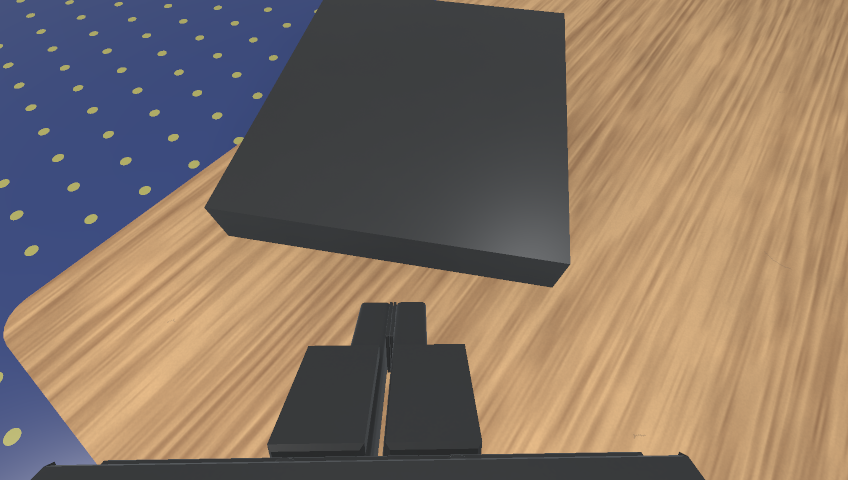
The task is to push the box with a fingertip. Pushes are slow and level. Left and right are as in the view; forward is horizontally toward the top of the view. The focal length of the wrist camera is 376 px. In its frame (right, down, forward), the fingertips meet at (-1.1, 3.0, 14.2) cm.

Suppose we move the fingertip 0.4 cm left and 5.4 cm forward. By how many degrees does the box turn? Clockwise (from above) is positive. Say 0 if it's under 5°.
0
